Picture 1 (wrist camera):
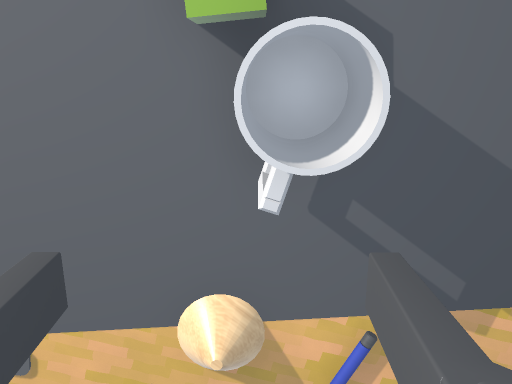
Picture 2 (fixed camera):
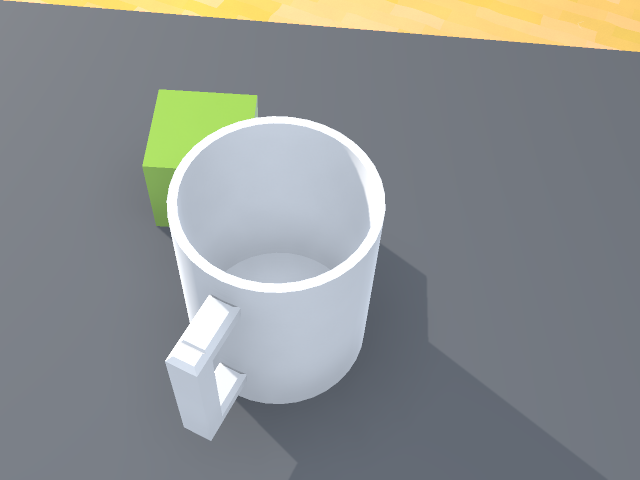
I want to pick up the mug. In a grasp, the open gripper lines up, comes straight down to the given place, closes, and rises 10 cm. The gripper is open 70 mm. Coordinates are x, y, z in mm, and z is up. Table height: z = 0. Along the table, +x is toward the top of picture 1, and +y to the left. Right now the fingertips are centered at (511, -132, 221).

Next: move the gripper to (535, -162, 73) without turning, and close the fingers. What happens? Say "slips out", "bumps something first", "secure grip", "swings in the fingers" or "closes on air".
bumps something first

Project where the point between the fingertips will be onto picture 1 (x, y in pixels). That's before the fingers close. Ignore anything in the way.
(297, 109)
